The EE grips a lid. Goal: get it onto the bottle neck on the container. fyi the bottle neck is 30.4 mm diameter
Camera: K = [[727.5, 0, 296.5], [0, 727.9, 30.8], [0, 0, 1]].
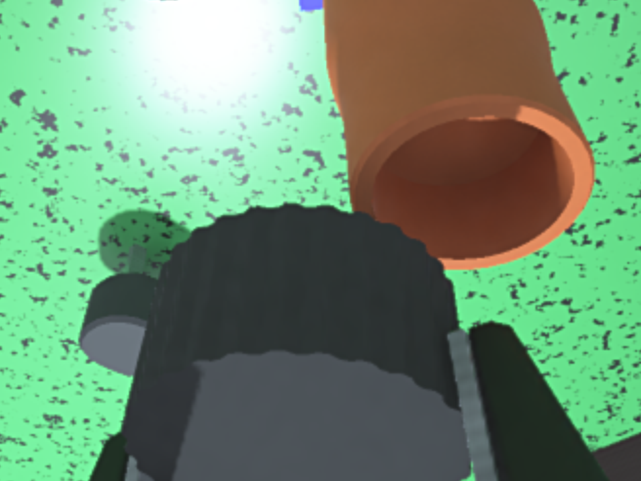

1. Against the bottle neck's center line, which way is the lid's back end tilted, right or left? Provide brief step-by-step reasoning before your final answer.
Leading end at [305, 305]
10 mm back along its center line: [300, 385]
If it were straight, that would be at [306, 384]
The difference has a component of 5.5 px left
At about 9.1 px/mm, that's 5.5 / 9.1 = 0.6 mm
Its back end leans asin(0.6 / 10) = 3° that way, so its leading end points right
=> left
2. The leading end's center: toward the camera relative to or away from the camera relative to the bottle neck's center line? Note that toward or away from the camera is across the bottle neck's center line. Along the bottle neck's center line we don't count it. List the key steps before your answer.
Leading end at [305, 305], bottle neck at [472, 193]
Gap along the axis ≈ 9.3 mm
Pushed straight on, it lands at [304, 244]
Its miss has a component of 32.0 px away from the camera
Scale that way ≈ 5.39 px/mm
Offset = 32.0 / 5.39 = 5.9 mm
=> away
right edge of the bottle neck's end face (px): [591, 180]
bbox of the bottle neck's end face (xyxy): [354, 102, 592, 270]
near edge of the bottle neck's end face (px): [468, 103]
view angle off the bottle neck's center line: 48 degrees
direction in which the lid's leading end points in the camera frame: [0.06, -0.56, 0.82]
